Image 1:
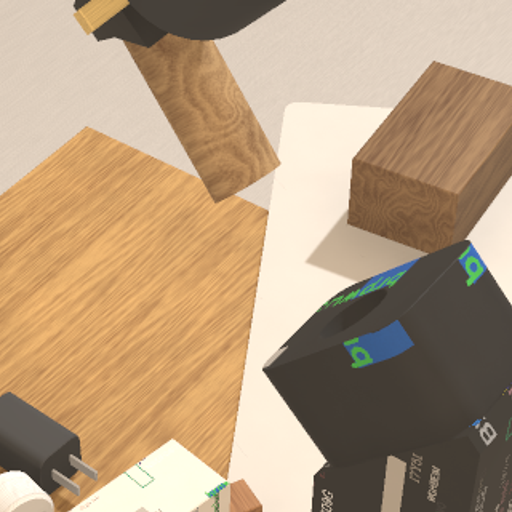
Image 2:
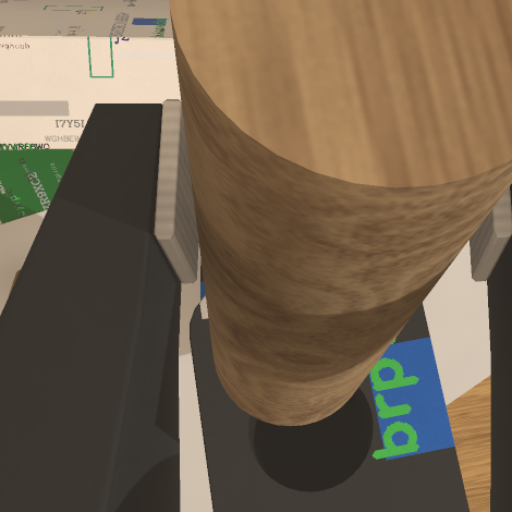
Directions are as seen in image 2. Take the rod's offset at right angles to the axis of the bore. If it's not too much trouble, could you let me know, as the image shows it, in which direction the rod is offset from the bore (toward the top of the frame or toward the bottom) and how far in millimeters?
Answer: Toward the top of the frame, 7 mm
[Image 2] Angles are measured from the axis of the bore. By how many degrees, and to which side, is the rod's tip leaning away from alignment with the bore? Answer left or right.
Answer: 5.8 degrees, left
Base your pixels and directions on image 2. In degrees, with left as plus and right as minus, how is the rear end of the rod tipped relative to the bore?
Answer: -5.8°
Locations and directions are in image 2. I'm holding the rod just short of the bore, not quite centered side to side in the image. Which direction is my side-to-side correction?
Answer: Rightward.
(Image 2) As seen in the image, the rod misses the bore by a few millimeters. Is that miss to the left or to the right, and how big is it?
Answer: To the left, 2 mm
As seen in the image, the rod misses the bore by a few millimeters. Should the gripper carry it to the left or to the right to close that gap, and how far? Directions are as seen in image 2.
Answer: To the right, 2 mm
